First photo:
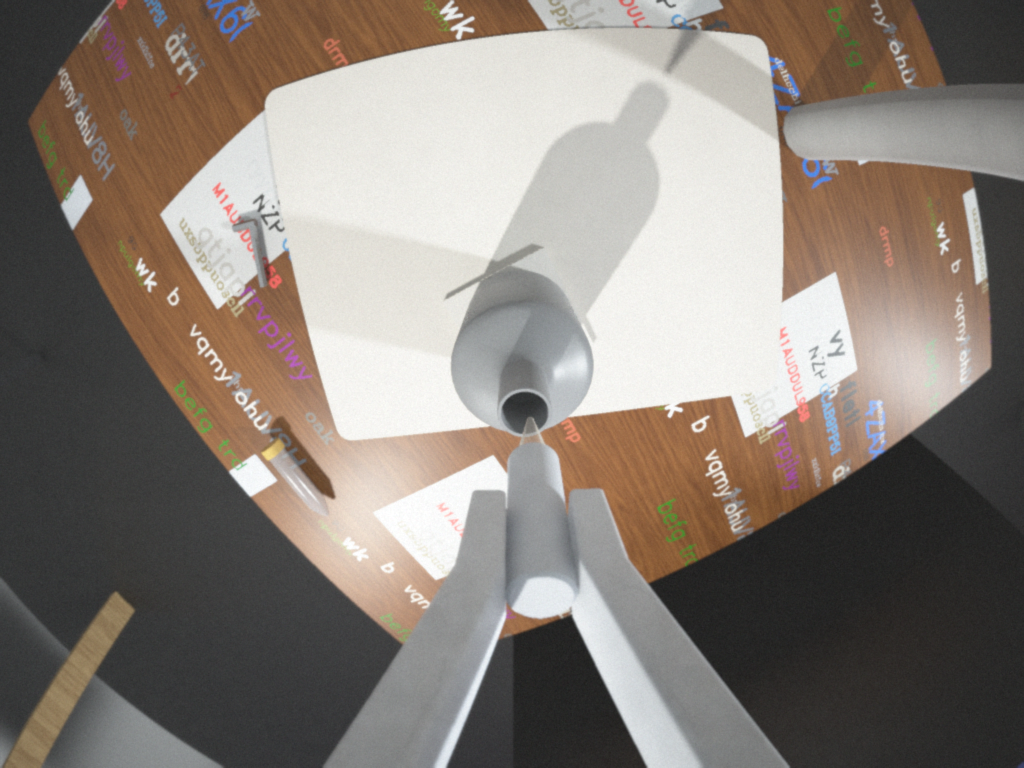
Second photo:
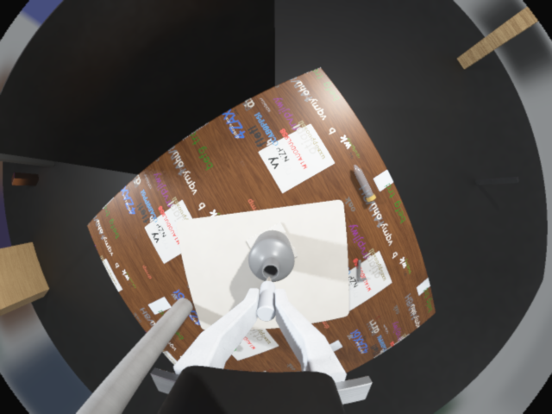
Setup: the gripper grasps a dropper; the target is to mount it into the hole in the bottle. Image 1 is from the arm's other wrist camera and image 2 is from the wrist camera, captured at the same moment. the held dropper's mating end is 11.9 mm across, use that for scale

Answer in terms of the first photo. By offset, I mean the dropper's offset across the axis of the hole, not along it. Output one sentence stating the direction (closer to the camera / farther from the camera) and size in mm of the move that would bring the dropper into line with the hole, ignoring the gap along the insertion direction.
Move it 3 mm farther from the camera.

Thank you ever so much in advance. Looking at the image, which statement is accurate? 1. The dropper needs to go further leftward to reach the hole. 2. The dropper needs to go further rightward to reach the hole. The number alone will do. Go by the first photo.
1

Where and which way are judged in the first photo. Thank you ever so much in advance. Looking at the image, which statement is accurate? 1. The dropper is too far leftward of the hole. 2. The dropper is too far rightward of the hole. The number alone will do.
2

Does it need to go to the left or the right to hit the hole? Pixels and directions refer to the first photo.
left
